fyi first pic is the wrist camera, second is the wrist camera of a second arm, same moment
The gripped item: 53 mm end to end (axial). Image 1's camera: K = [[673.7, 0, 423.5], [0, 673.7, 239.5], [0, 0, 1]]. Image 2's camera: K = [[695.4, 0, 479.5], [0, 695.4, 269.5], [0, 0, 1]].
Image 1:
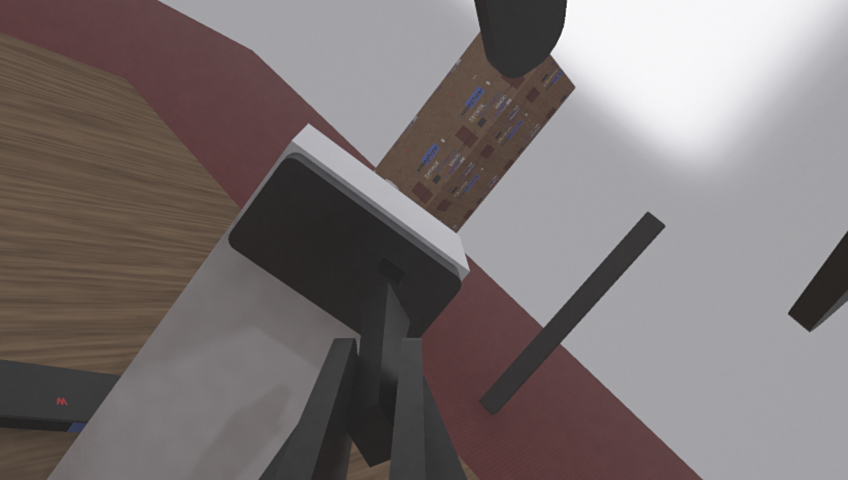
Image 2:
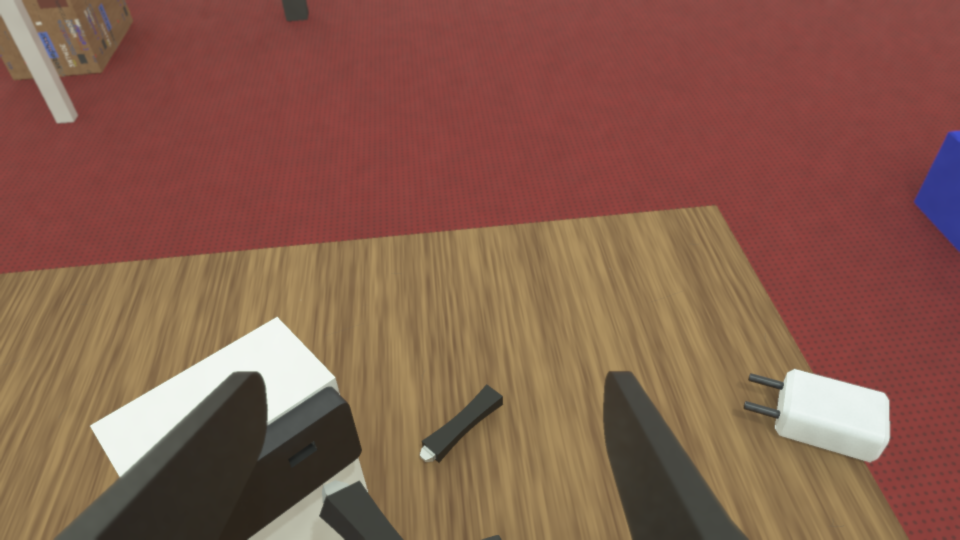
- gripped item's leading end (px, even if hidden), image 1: [386, 298]
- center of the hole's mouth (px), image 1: [391, 273]
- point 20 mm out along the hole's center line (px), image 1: [390, 302]
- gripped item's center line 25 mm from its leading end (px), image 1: [381, 352]
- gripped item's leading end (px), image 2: [328, 485]
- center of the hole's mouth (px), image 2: [302, 454]
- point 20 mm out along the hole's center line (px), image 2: [342, 501]
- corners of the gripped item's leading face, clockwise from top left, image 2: [323, 485], [335, 480], [333, 485], [321, 490]
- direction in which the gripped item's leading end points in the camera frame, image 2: [-0.70, -0.53, 0.48]
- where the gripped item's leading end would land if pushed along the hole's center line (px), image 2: [306, 458]
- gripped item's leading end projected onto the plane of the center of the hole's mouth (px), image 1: [386, 281]
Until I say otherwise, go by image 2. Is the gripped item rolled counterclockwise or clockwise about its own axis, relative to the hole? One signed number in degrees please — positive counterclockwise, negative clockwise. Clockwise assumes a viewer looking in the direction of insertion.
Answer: -27
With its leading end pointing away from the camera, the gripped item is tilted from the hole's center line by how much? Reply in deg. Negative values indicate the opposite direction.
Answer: -5
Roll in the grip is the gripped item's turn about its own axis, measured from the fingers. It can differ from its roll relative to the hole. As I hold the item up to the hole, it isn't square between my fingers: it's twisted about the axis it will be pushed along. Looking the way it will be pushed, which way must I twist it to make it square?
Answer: Clockwise
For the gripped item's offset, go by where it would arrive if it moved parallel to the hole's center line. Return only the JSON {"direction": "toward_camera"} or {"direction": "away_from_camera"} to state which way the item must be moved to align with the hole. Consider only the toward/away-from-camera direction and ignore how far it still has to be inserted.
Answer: {"direction": "toward_camera"}
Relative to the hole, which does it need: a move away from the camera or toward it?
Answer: toward
